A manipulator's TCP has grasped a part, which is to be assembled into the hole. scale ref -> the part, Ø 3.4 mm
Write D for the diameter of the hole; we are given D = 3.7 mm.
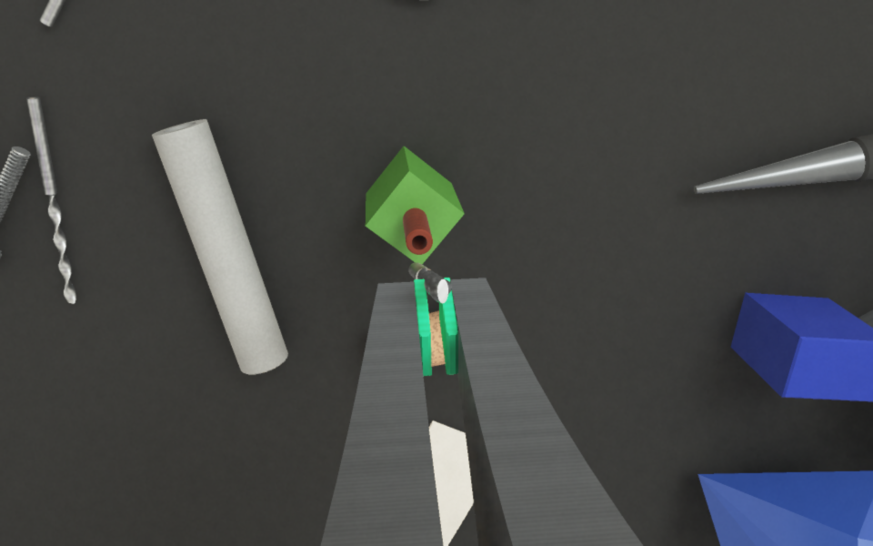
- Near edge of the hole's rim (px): (418, 235)
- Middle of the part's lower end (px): (416, 269)
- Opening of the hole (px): (419, 242)
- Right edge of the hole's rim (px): (427, 241)
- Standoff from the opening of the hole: 11.7 mm
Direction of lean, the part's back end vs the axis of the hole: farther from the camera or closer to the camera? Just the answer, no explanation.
Closer
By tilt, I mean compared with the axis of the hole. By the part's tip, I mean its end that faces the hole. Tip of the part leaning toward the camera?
No
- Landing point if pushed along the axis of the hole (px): (413, 252)
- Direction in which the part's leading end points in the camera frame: [-0.09, -0.05, 0.99]
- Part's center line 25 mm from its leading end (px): (424, 276)
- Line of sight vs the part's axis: 5°
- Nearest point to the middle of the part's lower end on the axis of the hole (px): (422, 259)
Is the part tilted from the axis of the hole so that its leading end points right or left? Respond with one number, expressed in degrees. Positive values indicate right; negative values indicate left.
-3
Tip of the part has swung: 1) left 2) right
1
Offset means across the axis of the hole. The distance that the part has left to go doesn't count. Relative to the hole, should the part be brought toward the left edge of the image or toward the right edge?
It should be brought toward the right edge.
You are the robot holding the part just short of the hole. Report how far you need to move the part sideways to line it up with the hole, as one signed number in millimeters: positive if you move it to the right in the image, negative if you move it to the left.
+1.9 mm
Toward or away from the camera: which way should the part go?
Toward the camera
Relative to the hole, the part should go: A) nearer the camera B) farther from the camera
A
